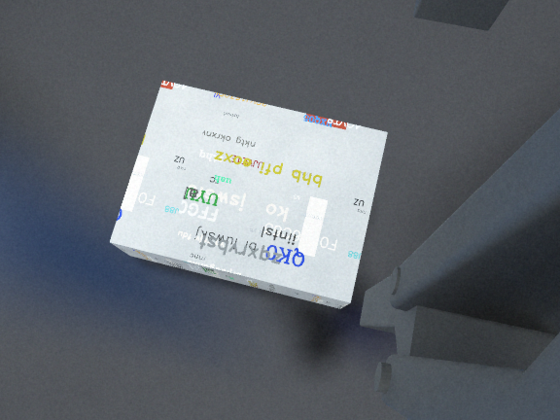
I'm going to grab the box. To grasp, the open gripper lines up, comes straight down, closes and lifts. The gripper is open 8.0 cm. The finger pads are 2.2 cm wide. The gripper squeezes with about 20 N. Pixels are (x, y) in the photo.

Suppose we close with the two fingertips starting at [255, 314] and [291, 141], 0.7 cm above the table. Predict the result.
A finger hits the box on the way in.
